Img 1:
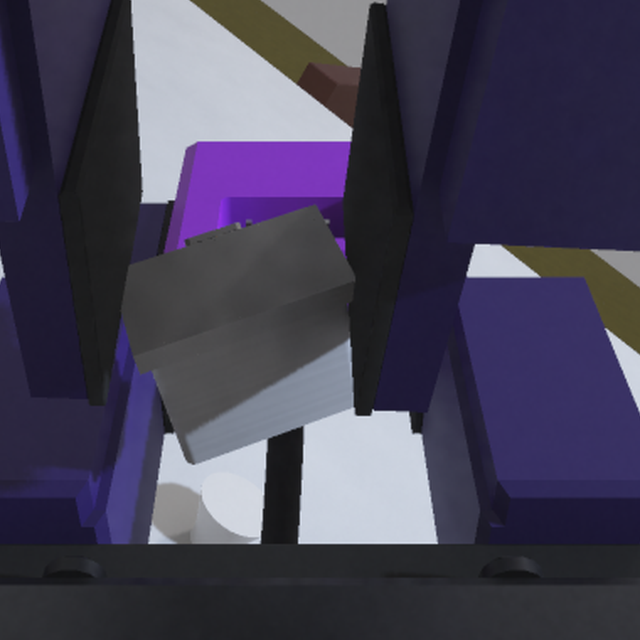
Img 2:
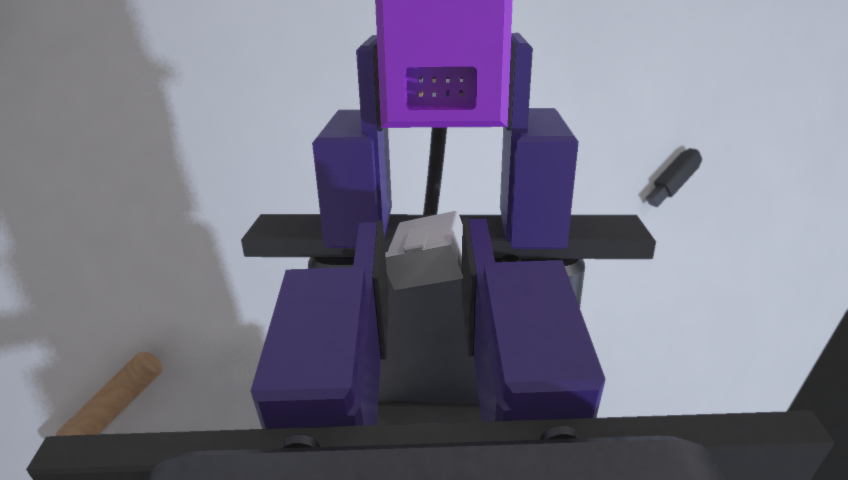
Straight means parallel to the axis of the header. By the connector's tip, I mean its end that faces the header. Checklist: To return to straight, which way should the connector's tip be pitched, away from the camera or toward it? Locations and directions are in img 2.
The tip should be pitched 12° away from the camera.
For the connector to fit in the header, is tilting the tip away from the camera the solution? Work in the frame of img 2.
Yes
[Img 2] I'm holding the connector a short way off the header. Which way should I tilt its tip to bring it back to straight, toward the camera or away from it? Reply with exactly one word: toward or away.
away
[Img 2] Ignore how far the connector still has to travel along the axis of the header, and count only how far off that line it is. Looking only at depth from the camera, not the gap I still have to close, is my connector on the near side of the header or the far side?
It's on the far side.
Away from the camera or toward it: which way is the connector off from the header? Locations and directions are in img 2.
away
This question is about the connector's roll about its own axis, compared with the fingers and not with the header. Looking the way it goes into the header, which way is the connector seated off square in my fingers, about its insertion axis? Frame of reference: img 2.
Counterclockwise
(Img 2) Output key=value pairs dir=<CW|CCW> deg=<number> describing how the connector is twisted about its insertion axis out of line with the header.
dir=CCW deg=18
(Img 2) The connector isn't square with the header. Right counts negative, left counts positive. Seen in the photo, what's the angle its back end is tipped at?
7°
